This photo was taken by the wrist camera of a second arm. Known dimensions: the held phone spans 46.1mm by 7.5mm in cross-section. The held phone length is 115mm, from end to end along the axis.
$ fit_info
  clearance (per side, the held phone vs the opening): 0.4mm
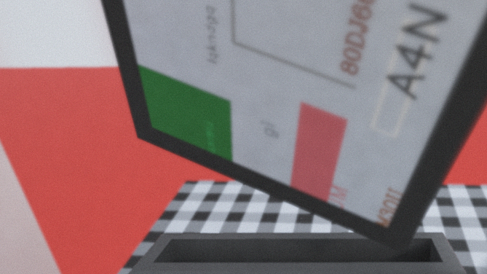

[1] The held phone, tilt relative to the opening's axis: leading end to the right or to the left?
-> Left
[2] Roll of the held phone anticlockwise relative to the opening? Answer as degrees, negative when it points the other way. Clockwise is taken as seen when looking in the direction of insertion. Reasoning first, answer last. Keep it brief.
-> Across its leading end, its midline runs from [156, 129] to [404, 235]
Matched to the opening, that would run from [132, 160] to [408, 197]
So it's rolled about 20° clockwise
Final answer: -20
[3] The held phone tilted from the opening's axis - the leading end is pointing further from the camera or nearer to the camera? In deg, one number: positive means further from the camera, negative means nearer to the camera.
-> 31
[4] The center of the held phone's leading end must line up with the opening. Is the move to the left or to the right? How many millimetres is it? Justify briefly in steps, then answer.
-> Leading end at [274, 179], opening at [298, 249]
Gap along the axis ≈ 12.7 mm
Pushed straight in, it lands at [277, 249]
Its miss has a component of 20.9 px to the left
Scale that way ≈ 5.87 px/mm
Offset = 20.9 / 5.87 = 3.6 mm
Final answer: Right, 3.6 mm
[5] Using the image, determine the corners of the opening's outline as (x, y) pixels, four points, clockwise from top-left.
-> [171, 239], [431, 238], [443, 262], [152, 262]
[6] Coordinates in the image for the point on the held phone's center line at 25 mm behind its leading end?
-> [285, 40]
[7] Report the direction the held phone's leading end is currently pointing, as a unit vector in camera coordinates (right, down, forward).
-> [-0.14, 0.65, 0.75]
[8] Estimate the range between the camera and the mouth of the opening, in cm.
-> 7.2 cm
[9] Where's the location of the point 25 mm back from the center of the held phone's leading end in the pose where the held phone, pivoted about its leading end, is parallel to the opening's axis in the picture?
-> [264, 13]
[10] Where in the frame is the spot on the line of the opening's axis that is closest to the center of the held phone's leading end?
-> [296, 179]
